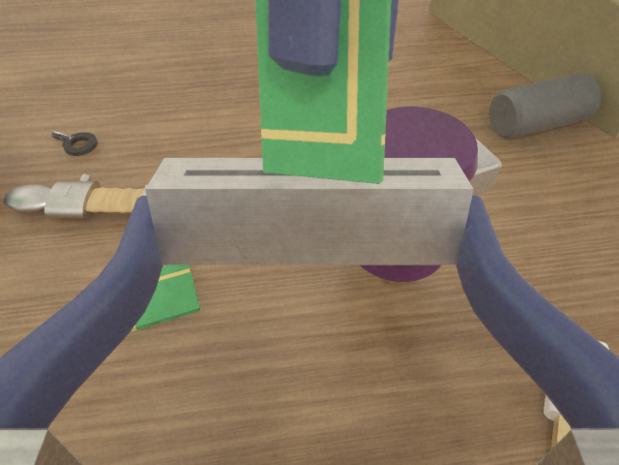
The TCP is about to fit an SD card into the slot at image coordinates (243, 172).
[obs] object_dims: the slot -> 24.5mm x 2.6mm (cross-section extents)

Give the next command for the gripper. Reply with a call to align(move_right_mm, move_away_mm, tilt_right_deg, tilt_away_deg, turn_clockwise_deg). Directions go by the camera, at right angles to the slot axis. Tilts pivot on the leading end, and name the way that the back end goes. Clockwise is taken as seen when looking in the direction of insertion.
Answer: align(-15.2, 9.8, 0, -14, -26)
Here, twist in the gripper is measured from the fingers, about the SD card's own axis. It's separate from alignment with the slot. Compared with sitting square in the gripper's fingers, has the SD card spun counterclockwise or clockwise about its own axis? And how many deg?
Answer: 23° counterclockwise
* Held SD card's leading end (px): [320, 177]
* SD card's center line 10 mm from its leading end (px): [320, 123]
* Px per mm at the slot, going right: 4.8
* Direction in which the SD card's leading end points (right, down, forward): [0.01, 0.94, 0.34]
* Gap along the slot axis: 0.3 cm
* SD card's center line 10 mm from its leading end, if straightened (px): [321, 126]
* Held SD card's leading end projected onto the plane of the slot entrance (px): [320, 193]
